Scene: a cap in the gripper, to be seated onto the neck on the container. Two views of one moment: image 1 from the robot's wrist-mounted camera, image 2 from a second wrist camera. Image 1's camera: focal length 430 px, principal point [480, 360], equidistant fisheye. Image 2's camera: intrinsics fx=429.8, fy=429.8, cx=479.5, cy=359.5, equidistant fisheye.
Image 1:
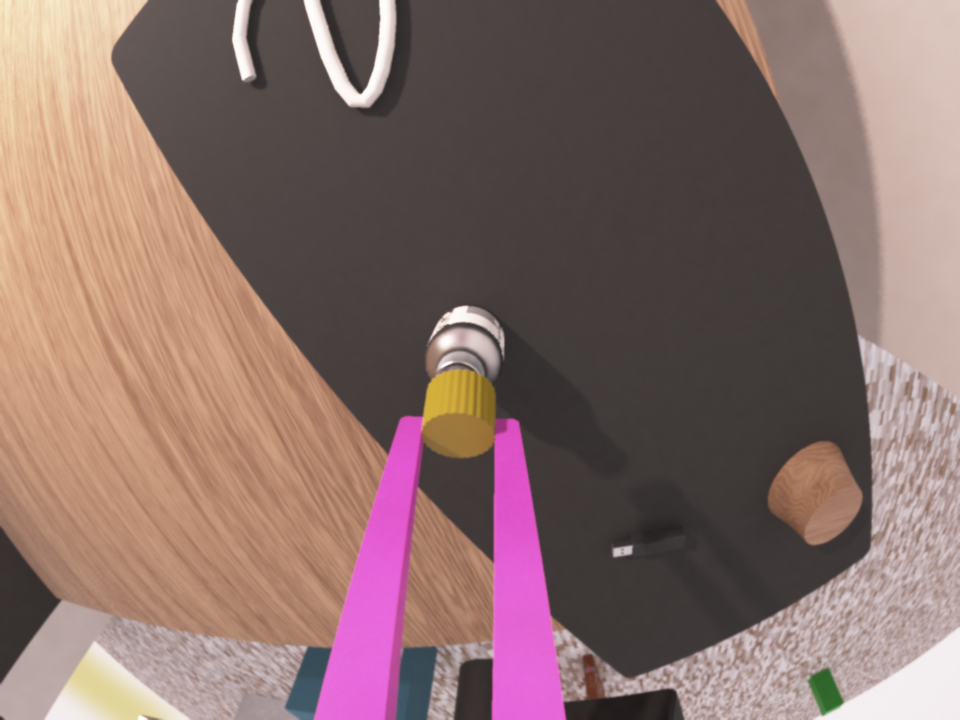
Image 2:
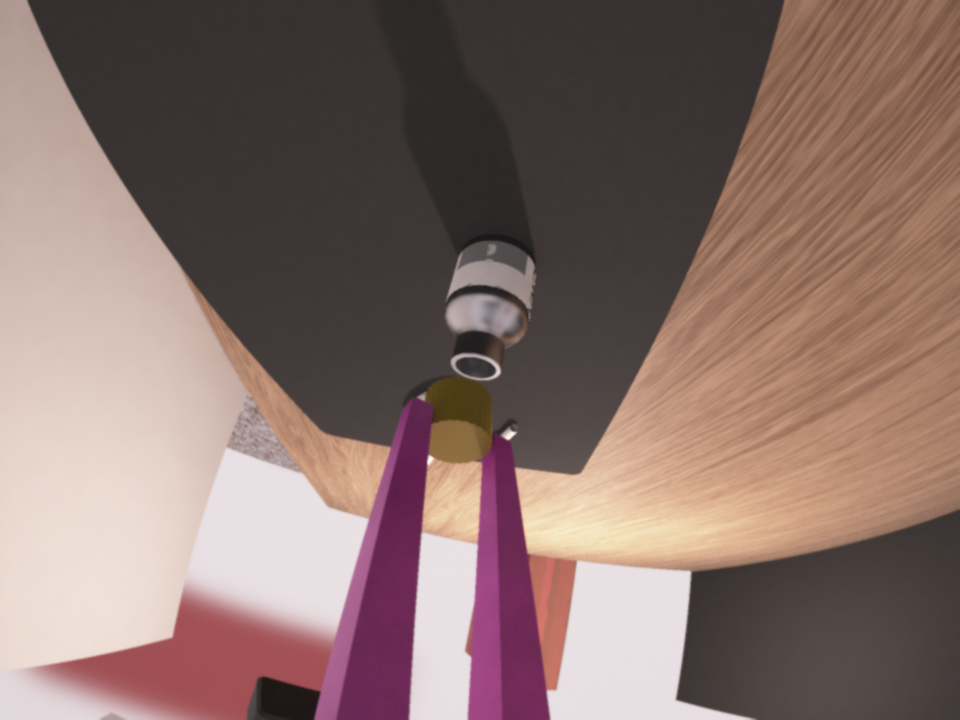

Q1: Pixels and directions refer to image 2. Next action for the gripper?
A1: Tilt the cap's back end 6° left and 18° away from the camera, pivoting on its leading end. Move the cap 3 mm right and 1 mm towards the camera. Then guide it straight on.
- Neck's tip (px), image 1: [457, 384]
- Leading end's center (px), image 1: [461, 393]
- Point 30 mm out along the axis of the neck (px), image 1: [446, 429]
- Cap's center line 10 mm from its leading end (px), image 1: [459, 417]
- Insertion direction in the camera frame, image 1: [0.06, -0.38, 0.92]
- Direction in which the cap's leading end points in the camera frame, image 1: [0.02, -0.67, 0.74]
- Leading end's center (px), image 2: [458, 400]
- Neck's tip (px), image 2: [475, 368]
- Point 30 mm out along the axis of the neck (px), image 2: [458, 451]
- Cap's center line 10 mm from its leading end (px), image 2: [456, 424]
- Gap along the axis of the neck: 13 mm
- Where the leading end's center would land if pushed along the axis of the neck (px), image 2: [465, 367]
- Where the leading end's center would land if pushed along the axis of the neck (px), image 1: [464, 377]
